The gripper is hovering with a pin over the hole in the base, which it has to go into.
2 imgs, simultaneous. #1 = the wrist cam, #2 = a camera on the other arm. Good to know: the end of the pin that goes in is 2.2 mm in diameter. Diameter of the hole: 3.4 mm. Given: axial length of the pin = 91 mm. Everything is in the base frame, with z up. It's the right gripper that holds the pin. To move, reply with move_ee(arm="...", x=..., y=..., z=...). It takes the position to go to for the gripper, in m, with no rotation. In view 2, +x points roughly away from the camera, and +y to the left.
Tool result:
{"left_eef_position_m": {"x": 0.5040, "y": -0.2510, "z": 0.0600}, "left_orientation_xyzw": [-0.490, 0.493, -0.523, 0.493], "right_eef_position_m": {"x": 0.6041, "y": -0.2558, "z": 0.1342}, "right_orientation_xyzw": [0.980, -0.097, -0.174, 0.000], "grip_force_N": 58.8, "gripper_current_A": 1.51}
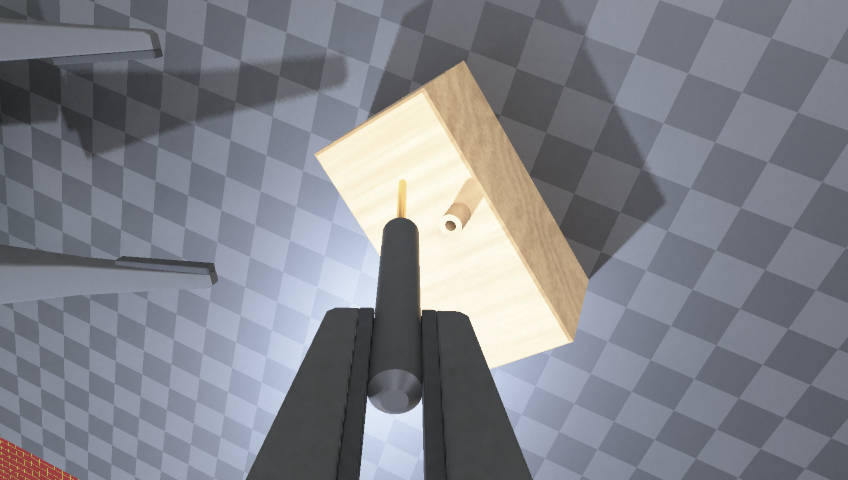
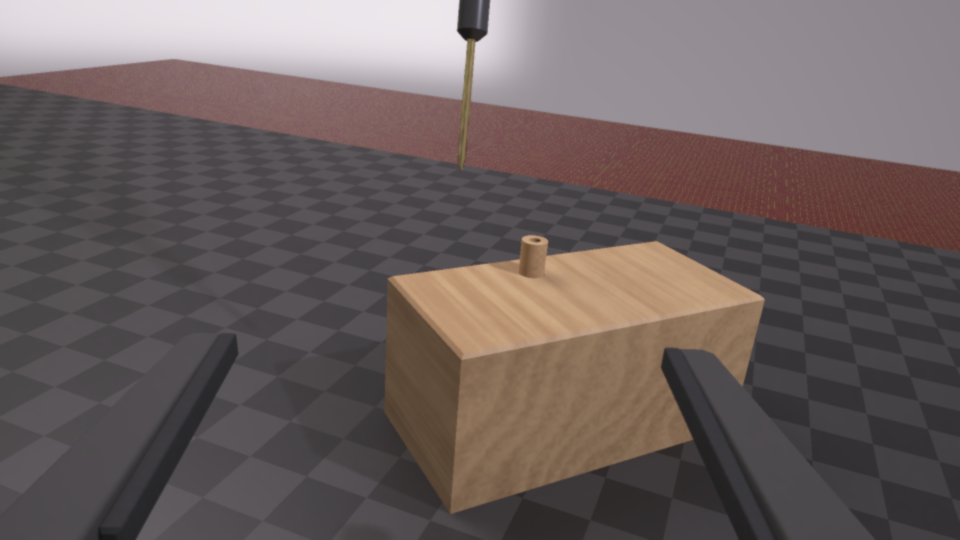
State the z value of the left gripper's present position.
0.0600 m

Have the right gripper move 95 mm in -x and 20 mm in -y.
move_ee(arm="right", x=0.5091, y=-0.2758, z=0.1342)
